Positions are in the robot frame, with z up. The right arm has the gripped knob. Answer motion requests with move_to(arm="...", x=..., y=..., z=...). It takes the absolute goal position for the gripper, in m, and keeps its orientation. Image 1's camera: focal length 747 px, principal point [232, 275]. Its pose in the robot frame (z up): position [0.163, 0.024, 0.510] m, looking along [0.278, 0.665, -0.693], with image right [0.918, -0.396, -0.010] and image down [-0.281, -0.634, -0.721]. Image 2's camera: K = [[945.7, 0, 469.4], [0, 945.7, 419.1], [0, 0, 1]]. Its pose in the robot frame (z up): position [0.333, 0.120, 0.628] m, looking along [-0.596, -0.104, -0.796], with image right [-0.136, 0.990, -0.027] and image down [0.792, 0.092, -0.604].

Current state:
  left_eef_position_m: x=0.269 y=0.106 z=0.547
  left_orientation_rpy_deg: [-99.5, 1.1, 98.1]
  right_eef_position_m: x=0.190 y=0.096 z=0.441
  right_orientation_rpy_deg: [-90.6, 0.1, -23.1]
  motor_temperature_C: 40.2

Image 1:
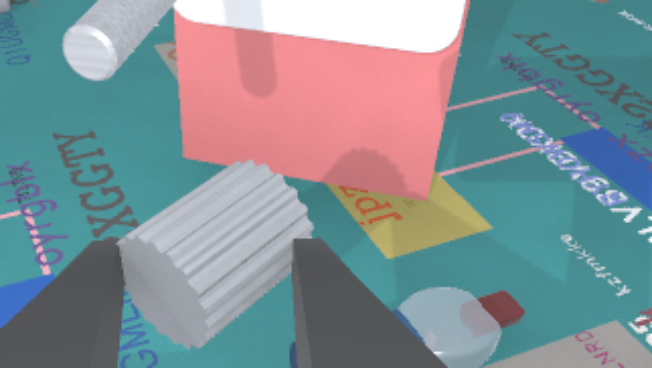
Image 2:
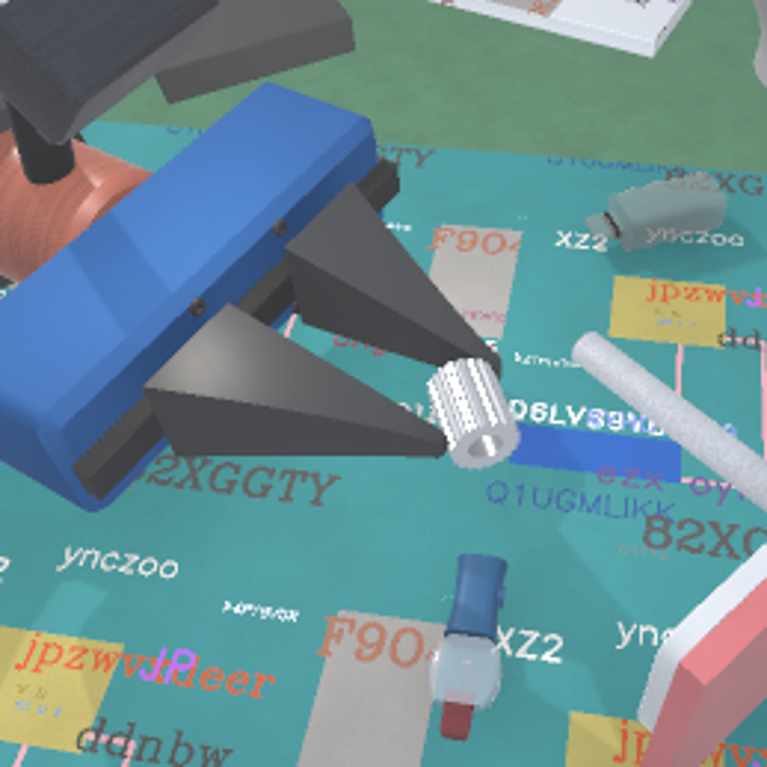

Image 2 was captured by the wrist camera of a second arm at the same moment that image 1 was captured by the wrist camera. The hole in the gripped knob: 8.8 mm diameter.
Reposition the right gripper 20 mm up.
move_to(arm="right", x=0.190, y=0.096, z=0.461)
